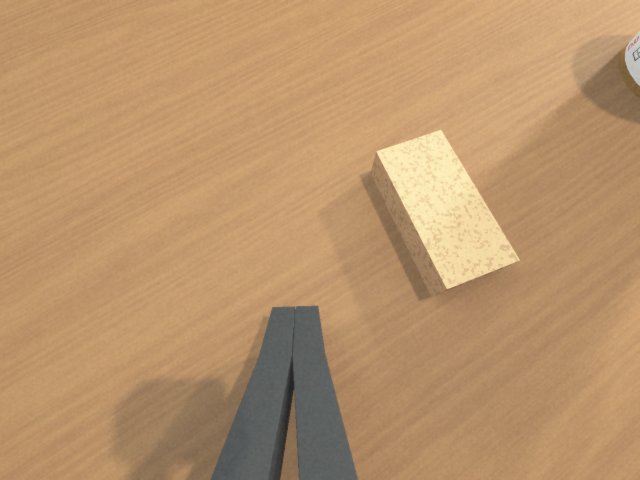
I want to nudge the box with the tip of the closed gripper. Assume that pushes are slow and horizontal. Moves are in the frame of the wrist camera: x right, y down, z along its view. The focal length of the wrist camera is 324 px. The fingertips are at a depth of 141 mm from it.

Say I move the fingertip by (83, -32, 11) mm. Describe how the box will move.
It slides, and turns counterclockwise by about 40° (seen from above).
